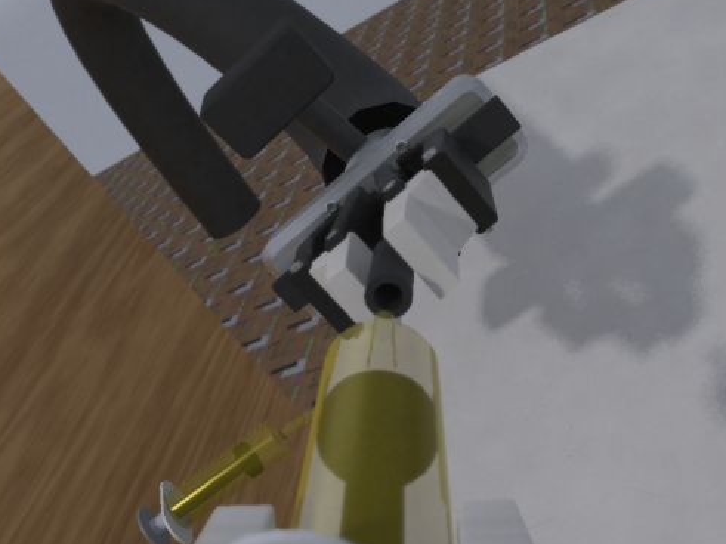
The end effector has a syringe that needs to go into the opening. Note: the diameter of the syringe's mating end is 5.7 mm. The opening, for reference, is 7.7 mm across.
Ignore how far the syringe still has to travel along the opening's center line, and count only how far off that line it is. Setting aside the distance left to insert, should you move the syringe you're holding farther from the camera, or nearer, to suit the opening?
Farther

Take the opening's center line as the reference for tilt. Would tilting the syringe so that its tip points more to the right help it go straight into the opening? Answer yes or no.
yes

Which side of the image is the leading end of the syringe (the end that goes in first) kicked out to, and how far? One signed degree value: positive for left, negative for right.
2°
